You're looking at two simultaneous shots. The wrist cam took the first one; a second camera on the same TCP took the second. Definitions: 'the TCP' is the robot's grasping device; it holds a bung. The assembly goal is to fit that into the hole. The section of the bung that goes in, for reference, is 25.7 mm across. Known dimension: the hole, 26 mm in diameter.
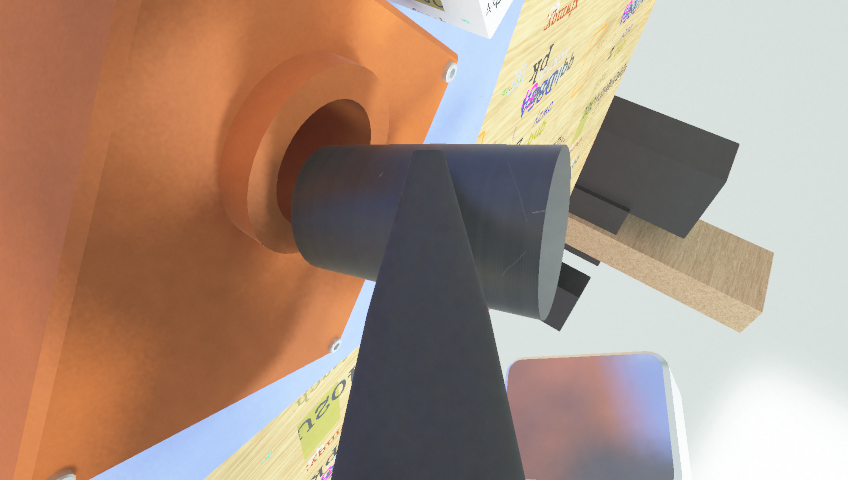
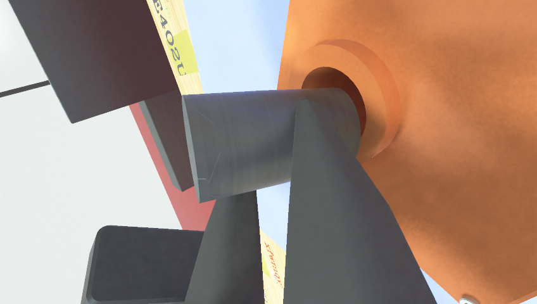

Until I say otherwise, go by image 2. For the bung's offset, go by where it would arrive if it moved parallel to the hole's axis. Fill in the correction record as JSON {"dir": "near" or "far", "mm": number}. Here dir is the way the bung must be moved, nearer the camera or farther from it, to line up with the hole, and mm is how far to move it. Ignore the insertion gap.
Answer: {"dir": "far", "mm": 3.2}

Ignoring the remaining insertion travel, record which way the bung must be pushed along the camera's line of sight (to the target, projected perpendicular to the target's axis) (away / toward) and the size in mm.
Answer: Away, 3.2 mm

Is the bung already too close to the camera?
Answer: Yes

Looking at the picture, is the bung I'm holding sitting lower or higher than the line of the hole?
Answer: lower

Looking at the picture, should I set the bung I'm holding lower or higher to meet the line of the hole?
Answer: higher

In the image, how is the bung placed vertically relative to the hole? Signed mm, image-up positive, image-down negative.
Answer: -6.0 mm

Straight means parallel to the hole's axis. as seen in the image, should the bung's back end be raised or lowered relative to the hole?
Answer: it should be lowered.

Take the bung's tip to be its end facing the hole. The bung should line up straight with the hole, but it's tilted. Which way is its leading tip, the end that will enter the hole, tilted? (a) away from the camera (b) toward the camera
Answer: b
